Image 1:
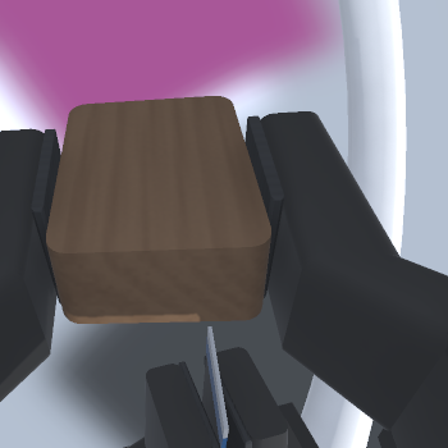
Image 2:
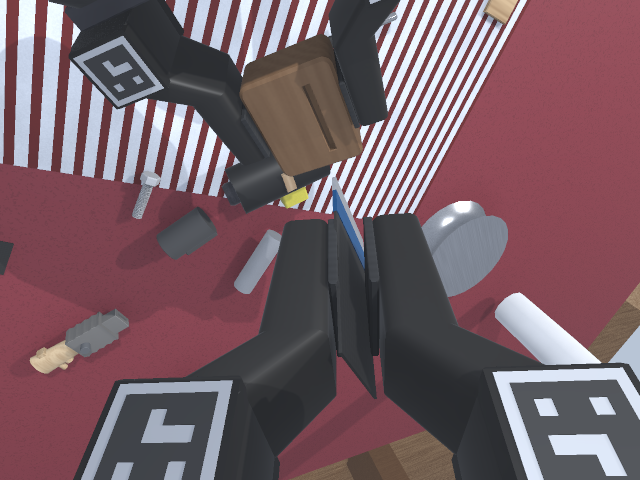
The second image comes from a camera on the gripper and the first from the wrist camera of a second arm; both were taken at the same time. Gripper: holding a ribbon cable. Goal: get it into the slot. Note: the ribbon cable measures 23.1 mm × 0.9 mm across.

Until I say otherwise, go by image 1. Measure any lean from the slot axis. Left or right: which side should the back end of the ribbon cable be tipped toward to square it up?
Right
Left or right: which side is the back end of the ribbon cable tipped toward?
Left
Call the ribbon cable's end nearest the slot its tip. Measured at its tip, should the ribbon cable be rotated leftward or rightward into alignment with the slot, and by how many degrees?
Leftward, 2°
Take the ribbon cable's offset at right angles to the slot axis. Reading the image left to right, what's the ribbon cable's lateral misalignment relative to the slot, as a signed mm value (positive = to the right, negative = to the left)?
+6.2 mm
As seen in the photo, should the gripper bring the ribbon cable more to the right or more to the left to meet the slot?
It should bring it more to the left.
